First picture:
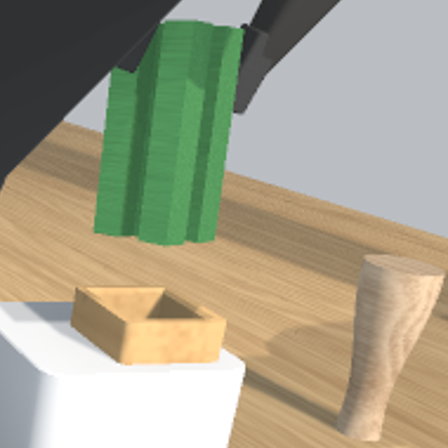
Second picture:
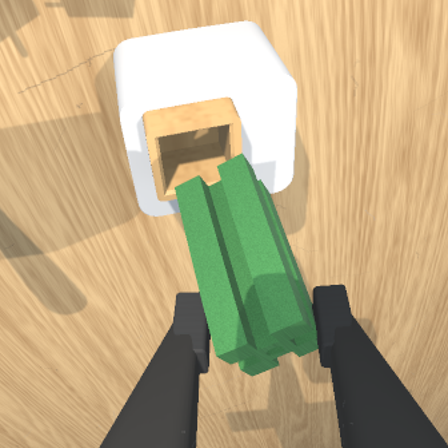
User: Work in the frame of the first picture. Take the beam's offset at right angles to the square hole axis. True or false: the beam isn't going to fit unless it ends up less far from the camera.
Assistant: False
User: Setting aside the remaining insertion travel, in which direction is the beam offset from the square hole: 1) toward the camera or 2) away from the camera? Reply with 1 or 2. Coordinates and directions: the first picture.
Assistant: 1
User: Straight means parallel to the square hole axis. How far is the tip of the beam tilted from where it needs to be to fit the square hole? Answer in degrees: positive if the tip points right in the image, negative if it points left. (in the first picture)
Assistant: +4°
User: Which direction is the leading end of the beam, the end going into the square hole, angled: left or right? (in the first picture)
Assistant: right
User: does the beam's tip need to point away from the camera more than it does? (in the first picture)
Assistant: yes
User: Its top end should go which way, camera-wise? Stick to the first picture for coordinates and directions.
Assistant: Toward the camera.
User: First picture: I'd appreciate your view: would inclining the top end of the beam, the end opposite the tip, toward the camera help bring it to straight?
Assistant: Yes
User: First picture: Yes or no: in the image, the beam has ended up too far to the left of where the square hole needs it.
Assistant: Yes
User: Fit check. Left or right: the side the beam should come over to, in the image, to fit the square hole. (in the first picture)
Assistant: Right
